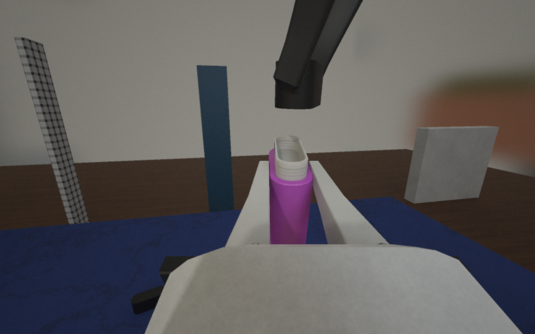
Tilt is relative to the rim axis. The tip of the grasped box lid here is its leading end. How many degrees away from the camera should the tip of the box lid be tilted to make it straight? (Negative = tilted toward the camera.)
7°
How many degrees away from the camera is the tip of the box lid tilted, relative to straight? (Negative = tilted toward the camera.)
-7°
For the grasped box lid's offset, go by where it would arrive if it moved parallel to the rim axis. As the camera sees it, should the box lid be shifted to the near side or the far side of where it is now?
the near side
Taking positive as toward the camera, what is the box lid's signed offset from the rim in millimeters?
-12.2 mm
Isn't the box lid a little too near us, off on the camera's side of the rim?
No
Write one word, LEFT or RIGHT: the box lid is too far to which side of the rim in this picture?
RIGHT
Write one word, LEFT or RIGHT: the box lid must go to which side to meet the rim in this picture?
LEFT
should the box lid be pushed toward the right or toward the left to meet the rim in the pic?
toward the left
